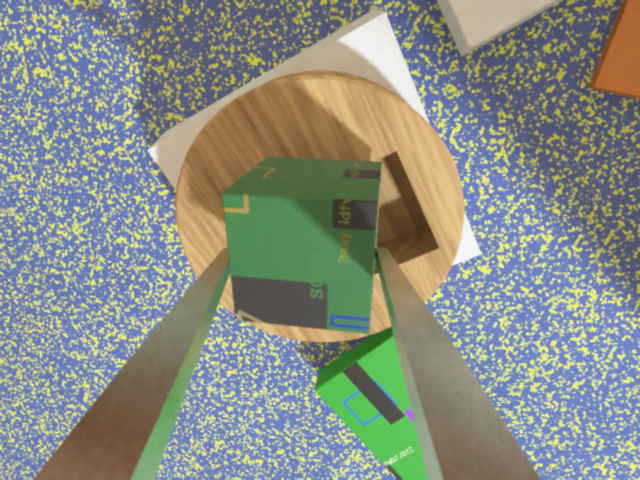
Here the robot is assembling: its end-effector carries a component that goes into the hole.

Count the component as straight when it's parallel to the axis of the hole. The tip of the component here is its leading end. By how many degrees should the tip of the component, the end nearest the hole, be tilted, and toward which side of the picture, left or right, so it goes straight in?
6.6° to the left

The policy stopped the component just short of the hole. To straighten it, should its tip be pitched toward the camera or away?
Its tip should be pitched toward the camera.

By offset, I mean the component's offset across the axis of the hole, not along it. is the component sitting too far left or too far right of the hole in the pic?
too far left

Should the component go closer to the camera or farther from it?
Farther

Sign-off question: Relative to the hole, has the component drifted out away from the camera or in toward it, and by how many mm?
In toward the camera, 8 mm

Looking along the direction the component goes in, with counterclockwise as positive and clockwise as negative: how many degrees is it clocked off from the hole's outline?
-27.7°

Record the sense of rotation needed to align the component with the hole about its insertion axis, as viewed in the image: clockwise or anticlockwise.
anticlockwise
